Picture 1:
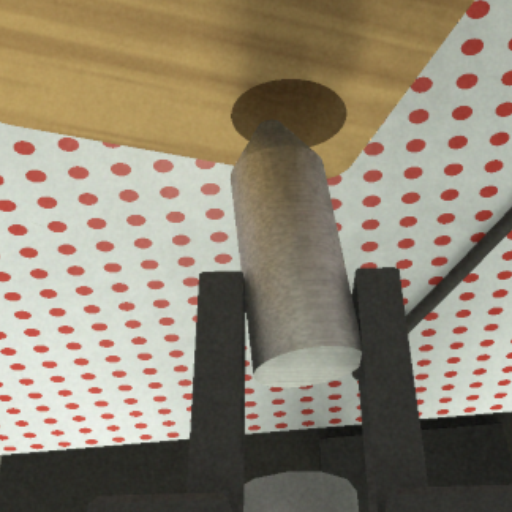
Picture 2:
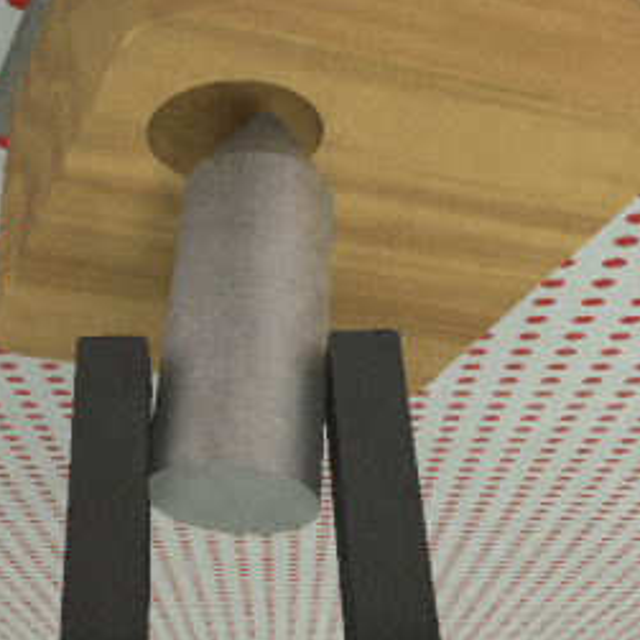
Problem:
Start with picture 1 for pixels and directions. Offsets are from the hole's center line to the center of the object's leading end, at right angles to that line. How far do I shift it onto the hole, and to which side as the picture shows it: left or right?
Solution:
3.5 mm to the right
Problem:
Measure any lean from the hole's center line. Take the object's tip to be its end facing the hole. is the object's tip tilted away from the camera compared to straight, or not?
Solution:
no
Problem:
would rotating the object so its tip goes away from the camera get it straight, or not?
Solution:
yes
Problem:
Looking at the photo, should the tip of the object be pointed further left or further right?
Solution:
It should be pointed further right.
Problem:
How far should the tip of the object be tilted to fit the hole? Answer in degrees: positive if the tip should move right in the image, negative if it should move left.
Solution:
+7°
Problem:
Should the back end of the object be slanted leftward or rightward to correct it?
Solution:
It should be slanted leftward.
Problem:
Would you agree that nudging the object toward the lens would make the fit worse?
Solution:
No
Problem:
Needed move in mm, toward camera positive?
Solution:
2.4 mm
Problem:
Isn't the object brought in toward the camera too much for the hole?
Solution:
No
